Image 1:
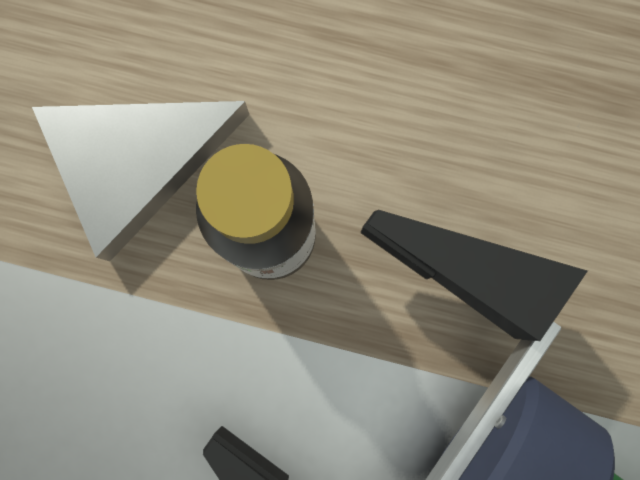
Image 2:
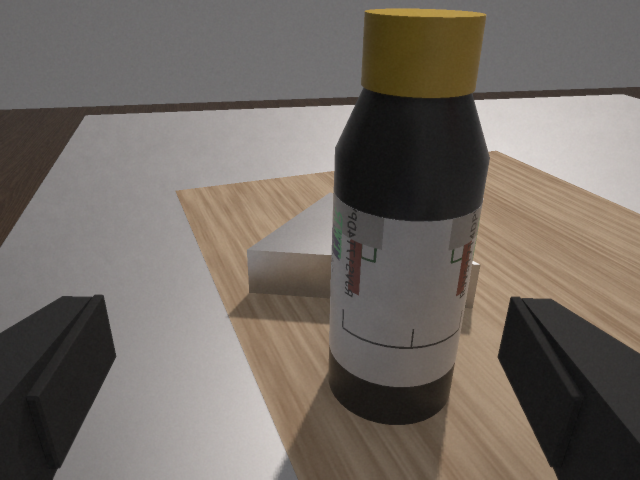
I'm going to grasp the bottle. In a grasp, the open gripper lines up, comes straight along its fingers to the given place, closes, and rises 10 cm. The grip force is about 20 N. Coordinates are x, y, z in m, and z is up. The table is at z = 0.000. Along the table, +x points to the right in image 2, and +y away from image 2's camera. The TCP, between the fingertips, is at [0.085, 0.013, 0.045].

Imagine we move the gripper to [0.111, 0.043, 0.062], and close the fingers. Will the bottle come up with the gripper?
Yes

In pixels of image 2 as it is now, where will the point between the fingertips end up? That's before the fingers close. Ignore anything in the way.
[407, 212]

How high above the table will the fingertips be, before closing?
0.062 m
